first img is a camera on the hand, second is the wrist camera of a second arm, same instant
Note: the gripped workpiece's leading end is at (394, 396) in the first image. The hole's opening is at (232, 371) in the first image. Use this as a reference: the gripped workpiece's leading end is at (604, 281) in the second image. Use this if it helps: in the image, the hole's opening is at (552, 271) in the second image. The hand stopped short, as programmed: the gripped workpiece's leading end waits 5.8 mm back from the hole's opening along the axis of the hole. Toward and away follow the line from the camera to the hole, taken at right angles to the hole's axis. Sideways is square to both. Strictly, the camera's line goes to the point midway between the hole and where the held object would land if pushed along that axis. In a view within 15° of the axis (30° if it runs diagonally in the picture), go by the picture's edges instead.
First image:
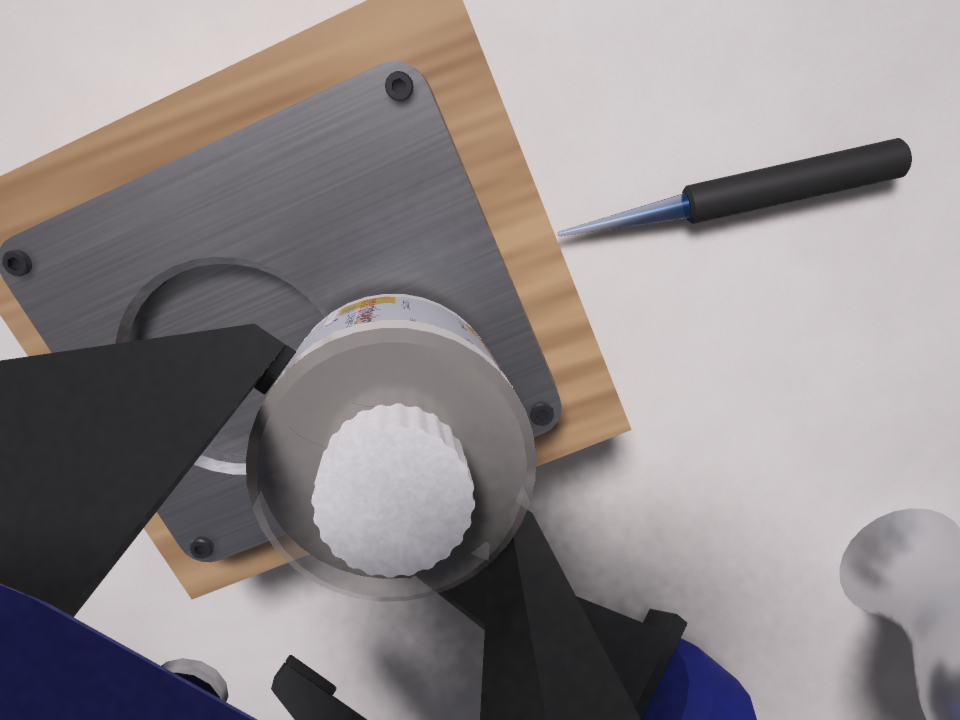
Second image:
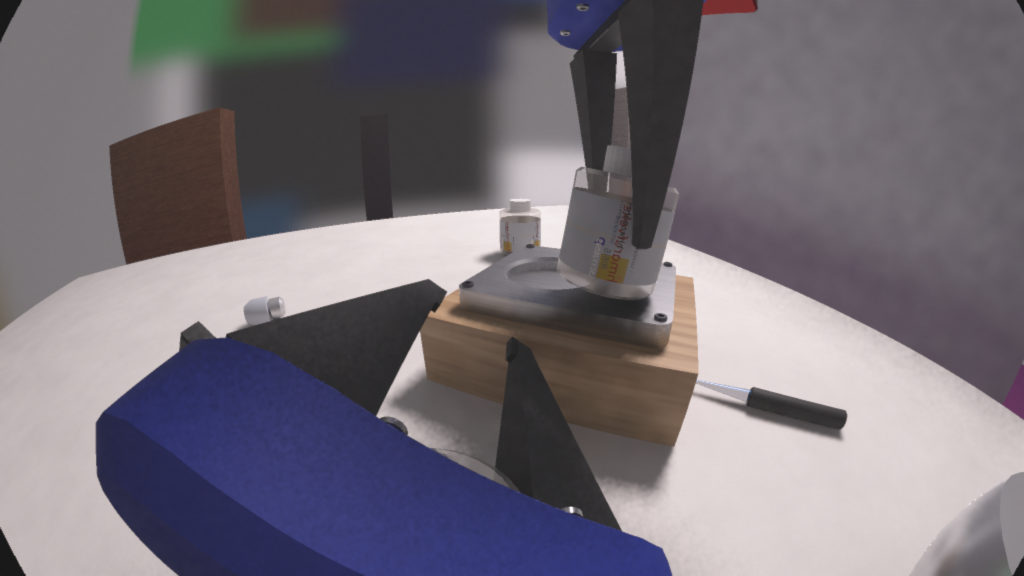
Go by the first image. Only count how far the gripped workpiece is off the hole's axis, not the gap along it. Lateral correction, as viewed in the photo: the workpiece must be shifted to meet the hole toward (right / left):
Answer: Left

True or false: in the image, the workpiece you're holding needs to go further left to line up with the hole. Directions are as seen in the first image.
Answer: True

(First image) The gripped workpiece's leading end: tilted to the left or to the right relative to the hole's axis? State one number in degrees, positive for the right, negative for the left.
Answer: -1

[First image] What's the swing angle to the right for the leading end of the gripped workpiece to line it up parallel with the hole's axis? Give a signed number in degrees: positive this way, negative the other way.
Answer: 1

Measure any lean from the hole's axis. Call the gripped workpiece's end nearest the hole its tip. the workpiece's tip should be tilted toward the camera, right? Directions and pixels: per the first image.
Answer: yes

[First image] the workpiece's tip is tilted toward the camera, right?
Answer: no
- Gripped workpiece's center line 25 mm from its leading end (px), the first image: (394, 427)
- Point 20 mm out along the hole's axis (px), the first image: (204, 404)
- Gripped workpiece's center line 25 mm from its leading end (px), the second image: (616, 231)
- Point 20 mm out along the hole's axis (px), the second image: (553, 236)
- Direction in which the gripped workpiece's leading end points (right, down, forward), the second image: [-0.16, 0.92, 0.34]
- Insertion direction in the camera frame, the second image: [0.00, 0.93, 0.36]
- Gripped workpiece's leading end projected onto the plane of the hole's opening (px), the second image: (603, 292)
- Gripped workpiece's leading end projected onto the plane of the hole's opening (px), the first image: (396, 387)

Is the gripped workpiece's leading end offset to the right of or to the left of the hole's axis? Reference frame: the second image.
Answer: Right

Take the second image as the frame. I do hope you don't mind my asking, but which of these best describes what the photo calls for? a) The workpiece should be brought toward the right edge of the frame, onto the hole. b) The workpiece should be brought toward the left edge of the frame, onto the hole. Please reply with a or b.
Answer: b
